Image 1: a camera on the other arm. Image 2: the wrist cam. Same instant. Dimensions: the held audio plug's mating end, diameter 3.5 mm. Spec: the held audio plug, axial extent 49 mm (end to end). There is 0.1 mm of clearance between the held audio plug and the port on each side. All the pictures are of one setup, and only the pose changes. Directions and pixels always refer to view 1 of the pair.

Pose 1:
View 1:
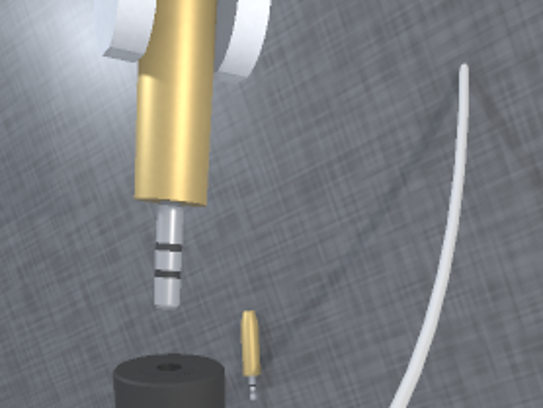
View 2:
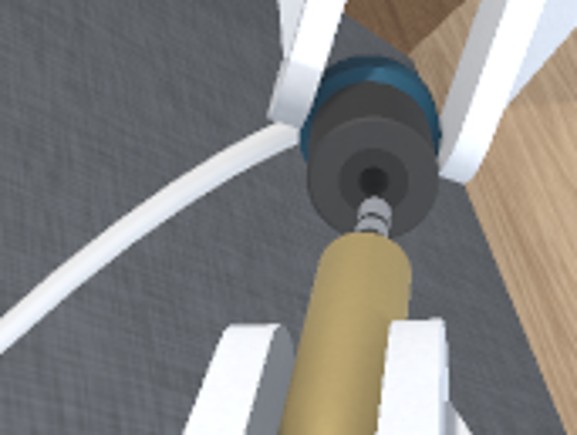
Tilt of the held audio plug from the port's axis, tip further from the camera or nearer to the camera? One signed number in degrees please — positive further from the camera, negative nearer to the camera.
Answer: -6

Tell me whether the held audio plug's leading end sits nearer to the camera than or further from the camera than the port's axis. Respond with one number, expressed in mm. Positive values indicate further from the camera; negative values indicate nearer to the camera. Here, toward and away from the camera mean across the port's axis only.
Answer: 0.1

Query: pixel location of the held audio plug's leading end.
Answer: x=166, y=308

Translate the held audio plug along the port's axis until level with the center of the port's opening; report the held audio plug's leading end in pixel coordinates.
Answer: x=169, y=367

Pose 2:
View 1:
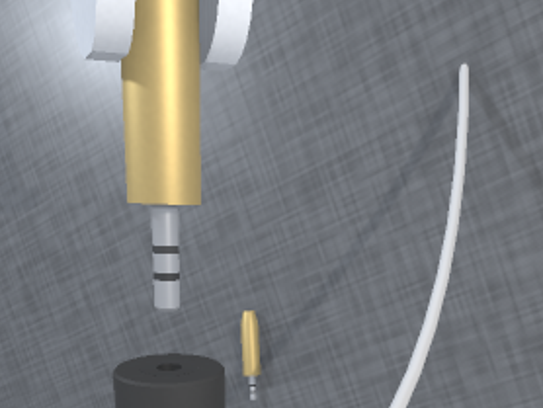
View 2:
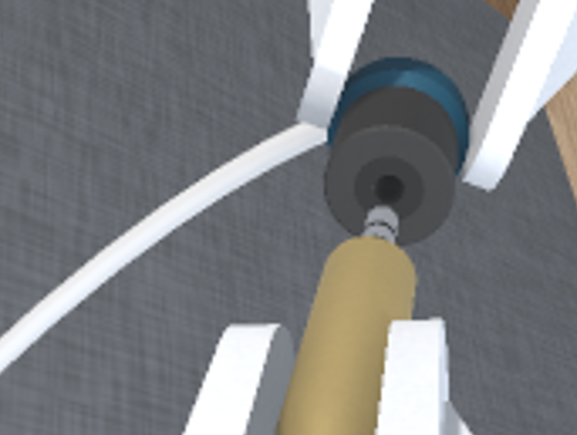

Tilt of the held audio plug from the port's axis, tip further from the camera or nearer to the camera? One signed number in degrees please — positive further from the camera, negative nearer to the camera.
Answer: -1

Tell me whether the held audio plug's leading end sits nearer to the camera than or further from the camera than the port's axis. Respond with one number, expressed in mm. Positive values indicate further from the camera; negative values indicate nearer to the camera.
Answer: 0.0

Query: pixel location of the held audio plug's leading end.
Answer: x=167, y=309

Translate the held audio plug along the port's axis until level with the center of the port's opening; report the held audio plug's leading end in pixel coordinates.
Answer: x=170, y=367

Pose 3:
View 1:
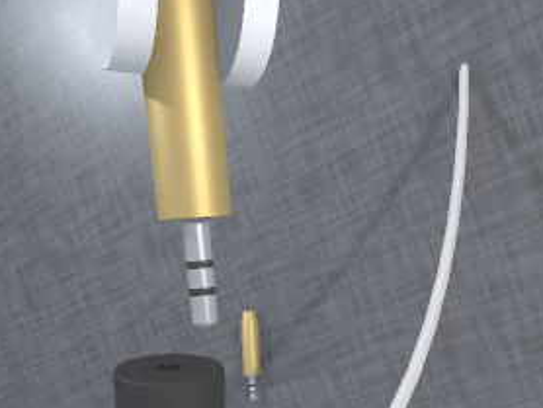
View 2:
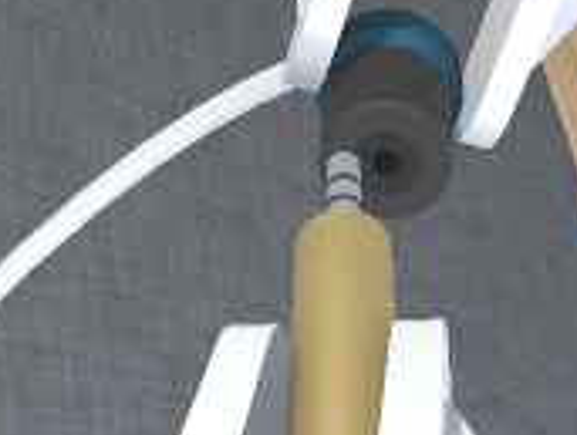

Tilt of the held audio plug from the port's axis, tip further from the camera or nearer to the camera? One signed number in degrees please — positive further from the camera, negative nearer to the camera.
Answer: -5

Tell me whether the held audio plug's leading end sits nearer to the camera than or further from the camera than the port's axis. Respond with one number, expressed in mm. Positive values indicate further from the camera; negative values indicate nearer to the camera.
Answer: -2.9

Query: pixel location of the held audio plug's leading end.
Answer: x=205, y=325

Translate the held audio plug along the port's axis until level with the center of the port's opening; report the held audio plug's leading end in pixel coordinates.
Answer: x=206, y=372

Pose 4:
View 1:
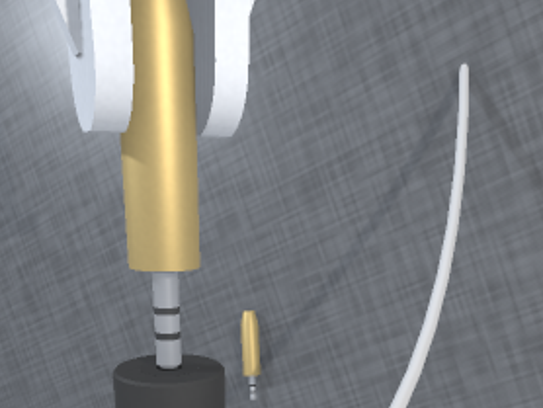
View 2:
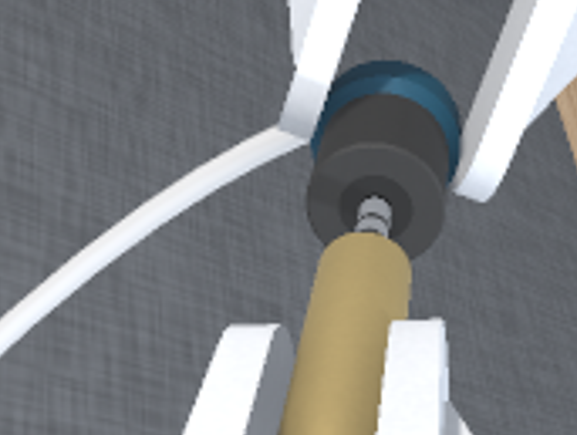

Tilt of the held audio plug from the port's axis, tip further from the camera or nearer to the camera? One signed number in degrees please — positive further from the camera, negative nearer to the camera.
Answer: 0

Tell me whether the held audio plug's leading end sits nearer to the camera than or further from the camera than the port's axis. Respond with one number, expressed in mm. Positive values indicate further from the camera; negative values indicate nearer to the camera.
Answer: 0.0

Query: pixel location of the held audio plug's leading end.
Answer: x=169, y=366

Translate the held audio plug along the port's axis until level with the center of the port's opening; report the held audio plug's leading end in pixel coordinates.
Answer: x=169, y=367

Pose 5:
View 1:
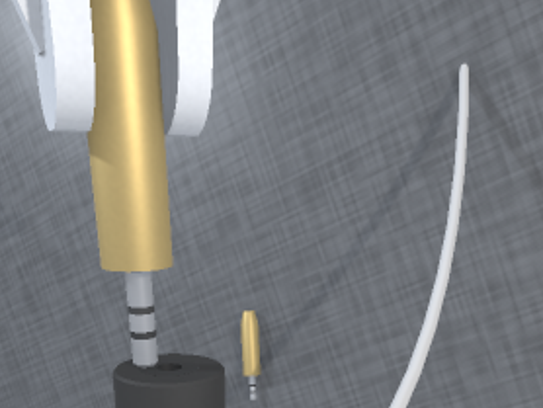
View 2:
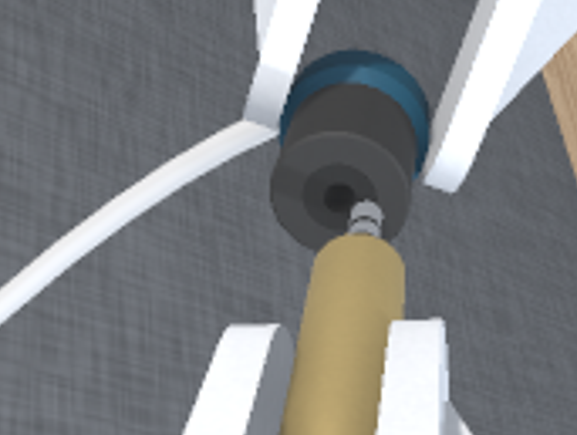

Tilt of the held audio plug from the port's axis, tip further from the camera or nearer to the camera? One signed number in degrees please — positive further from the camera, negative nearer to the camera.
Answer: 1

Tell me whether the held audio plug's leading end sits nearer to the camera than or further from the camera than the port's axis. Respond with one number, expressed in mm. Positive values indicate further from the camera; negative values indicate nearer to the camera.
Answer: 1.1

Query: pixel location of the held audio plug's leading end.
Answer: x=145, y=364

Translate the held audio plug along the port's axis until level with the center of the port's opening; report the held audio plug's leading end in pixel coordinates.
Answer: x=145, y=366
